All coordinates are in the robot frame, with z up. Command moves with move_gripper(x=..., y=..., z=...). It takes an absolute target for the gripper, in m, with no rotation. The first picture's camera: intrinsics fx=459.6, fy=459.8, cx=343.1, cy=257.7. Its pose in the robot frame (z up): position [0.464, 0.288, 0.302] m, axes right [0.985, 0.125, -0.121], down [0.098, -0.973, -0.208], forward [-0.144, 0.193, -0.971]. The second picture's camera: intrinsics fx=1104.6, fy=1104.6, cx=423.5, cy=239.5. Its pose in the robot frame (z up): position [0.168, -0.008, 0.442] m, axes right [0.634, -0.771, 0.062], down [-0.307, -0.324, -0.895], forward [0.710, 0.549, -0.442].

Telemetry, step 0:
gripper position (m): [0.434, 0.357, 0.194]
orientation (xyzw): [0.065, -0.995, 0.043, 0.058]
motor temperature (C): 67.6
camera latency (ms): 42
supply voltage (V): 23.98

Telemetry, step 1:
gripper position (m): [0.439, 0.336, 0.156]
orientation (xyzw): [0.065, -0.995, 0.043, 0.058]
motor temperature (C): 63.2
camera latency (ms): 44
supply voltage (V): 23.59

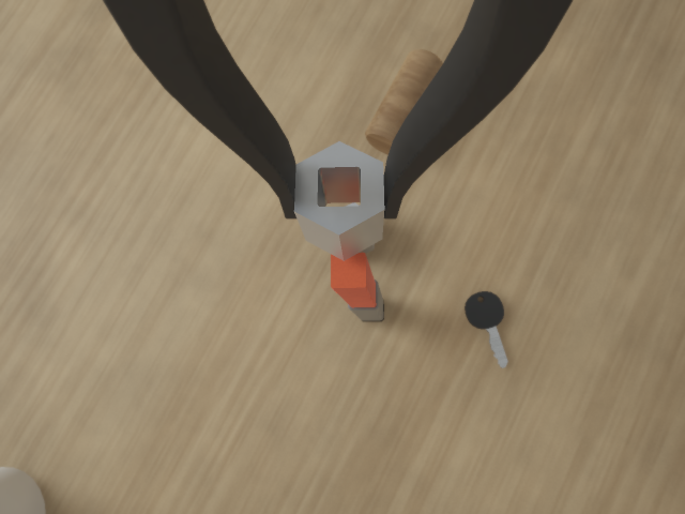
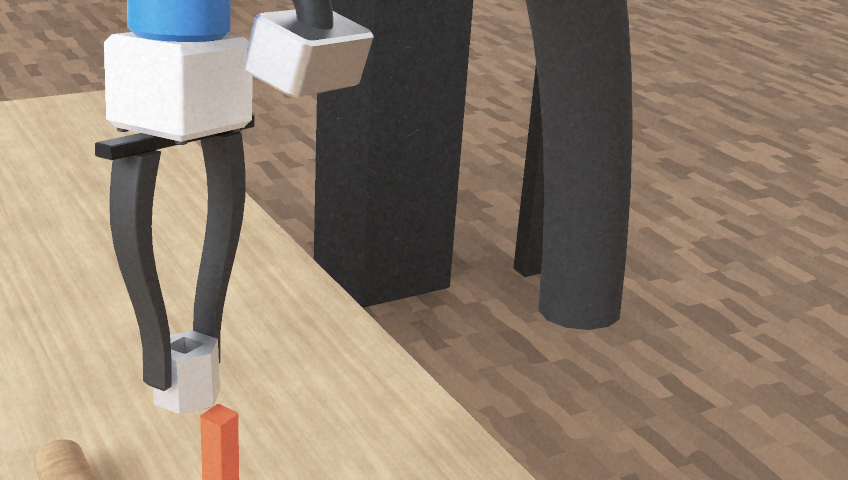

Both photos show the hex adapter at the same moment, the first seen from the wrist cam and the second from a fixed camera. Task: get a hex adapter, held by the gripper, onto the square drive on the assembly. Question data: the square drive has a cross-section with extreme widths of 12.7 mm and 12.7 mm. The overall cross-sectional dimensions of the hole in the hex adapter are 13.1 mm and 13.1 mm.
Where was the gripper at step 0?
[0.434, 0.357, 0.194]

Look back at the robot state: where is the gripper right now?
[0.439, 0.336, 0.156]
